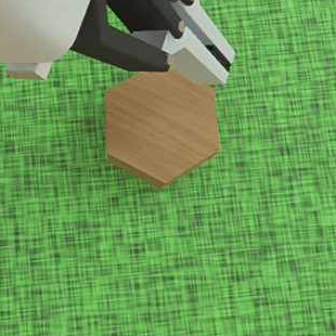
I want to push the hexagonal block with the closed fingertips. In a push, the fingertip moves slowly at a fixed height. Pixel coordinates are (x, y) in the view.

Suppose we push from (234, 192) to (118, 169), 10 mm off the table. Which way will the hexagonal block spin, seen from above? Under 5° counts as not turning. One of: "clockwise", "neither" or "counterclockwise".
clockwise

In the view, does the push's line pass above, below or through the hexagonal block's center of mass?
Below it

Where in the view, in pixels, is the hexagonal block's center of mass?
(159, 125)

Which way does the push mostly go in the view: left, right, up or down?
left
